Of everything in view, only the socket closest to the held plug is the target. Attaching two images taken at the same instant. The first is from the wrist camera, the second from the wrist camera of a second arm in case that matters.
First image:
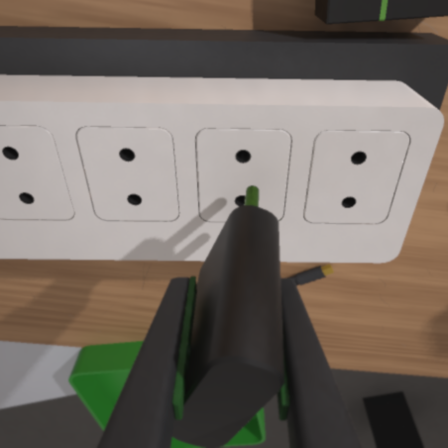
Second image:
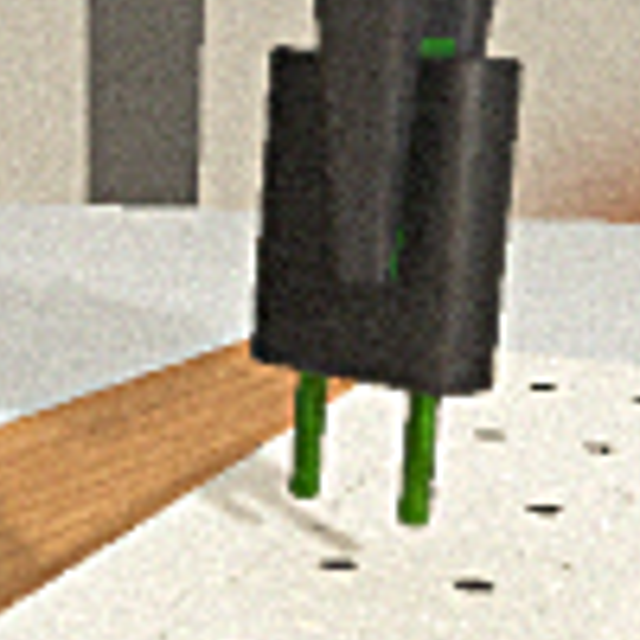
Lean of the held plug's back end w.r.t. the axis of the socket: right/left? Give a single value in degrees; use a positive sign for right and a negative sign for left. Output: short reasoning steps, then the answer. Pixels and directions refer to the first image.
Tip at [241, 210]
50 mm back along its center line: [225, 357]
If it were straight, that would be at [244, 358]
The difference has a component of 18.9 px left
At about 4.6 px/mm, that's 18.9 / 4.6 = 4.1 mm
Its back end leans asin(4.1 / 50) = 5° that way, so its tip points right
Answer: -5
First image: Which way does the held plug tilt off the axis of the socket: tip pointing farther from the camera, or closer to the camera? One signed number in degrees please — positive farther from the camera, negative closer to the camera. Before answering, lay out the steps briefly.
If it were straight, the held plug would be seen about 40° from end-on
It's seen about 40° from end-on
Its back end leans 40 - 40 = 0°
Answer: 0
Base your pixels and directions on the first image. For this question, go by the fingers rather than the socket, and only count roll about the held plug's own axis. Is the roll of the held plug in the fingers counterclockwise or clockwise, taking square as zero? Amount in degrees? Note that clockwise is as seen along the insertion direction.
22° clockwise
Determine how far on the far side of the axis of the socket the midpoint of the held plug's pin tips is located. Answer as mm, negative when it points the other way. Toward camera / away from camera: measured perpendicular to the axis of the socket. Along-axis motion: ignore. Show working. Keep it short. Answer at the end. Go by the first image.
The first image: tip at [241, 210], socket at [242, 179]
The second image: tip at [357, 510], socket at [405, 575]
Let g be the gap along the axis, d the offset away from the first image's camera, and s the offset to the right in the first image
s ≈ -0.6 mm
In the first image it looks 10.4 mm out along the axis: 0.57 g + 0.82 d = 10.4
In the second image it looks 8.2 mm out along the axis: 0.95 g + 0.08 d - 0.31 s = 8.2
Solving: g = 7.8 mm, d = 7.2 mm
Answer: 7.2
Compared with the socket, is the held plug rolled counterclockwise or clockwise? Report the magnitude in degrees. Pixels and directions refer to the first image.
22° clockwise
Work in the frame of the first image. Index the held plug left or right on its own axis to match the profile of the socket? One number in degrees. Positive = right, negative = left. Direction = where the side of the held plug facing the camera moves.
-22
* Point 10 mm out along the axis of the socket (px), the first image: [242, 197]
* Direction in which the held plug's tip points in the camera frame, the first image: [0.08, -0.49, 0.87]
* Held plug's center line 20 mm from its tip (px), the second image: [368, 362]
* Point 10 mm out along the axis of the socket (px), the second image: [409, 503]
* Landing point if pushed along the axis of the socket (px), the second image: [354, 566]
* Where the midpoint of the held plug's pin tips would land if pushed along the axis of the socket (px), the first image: [241, 196]
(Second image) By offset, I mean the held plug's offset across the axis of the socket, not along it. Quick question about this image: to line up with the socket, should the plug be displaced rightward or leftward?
It should be displaced rightward.
